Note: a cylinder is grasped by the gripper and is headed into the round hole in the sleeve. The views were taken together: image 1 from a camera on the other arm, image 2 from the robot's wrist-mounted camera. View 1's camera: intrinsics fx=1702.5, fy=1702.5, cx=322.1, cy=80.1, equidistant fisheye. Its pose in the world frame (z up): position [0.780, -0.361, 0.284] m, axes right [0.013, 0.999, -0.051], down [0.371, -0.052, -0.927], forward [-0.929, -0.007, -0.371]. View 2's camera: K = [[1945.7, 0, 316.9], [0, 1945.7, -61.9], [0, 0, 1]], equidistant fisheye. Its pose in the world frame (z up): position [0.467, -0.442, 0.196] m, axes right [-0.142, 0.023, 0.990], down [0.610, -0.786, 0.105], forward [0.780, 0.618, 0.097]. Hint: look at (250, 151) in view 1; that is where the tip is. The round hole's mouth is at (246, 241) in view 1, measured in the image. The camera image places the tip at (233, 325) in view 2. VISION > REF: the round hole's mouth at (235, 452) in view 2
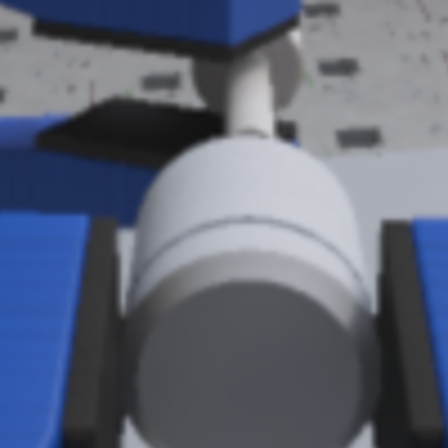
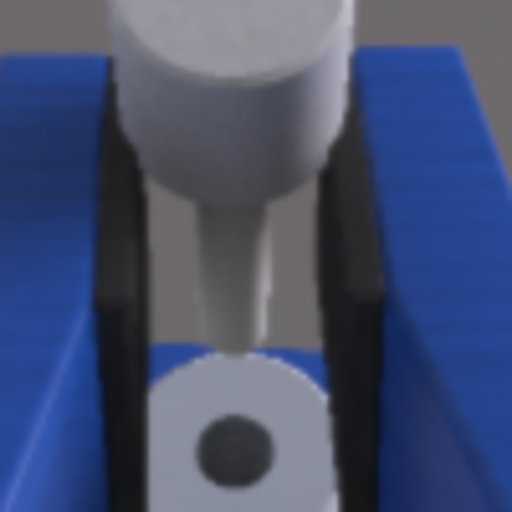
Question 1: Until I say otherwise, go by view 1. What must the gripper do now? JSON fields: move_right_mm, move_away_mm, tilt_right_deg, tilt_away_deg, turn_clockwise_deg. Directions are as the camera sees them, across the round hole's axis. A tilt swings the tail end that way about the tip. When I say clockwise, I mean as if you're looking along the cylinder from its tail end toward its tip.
{"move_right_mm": -0.6, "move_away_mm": 0.0, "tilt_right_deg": 0, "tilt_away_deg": 0, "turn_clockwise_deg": 0}
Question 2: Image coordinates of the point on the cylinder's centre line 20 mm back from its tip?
(248, 101)
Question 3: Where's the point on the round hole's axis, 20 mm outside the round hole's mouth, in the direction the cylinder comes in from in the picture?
(245, 174)
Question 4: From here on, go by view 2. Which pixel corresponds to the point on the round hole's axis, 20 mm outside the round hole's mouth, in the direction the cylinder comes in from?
(233, 369)
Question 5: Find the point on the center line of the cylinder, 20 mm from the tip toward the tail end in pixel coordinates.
(232, 213)
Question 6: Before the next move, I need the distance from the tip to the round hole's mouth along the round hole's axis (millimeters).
27.7
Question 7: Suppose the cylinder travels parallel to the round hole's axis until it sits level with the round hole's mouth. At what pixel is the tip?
(235, 445)
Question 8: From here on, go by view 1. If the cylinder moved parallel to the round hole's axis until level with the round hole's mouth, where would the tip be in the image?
(253, 241)
